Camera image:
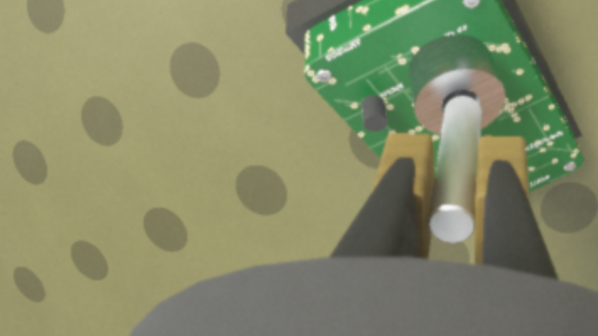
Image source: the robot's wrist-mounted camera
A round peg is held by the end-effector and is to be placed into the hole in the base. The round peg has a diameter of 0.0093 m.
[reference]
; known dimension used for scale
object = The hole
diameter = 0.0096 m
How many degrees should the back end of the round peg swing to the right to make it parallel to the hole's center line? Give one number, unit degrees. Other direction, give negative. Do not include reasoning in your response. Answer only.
10
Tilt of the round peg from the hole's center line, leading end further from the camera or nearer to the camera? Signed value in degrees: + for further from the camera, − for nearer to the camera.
19
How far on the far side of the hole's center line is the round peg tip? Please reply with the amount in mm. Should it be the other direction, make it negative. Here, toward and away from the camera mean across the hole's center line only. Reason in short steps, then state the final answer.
Leading end at x=463, y=111, hole at x=460, y=104
Gap along the axis ≈ 4.0 mm
Pushed straight in, it lands at x=460, y=100
Its miss has a component of 3.2 px nearer to the camera
Scale that way ≈ 2.68 px/mm
Offset = 3.2 / 2.68 = 1.2 mm
=> -1.2
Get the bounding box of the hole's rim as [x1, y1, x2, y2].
[442, 90, 478, 117]
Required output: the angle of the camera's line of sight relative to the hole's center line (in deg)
46°
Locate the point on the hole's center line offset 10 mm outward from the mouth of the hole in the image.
x=467, y=131
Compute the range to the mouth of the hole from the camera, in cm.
16.6 cm
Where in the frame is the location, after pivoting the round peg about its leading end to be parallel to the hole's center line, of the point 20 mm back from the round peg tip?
x=479, y=171
